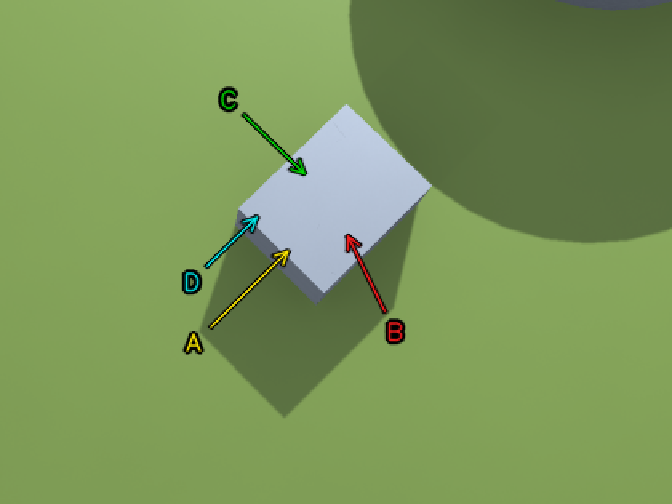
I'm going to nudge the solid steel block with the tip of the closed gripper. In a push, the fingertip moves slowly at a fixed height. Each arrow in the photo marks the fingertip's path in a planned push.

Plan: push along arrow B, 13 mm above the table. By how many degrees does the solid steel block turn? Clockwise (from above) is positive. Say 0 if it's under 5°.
0
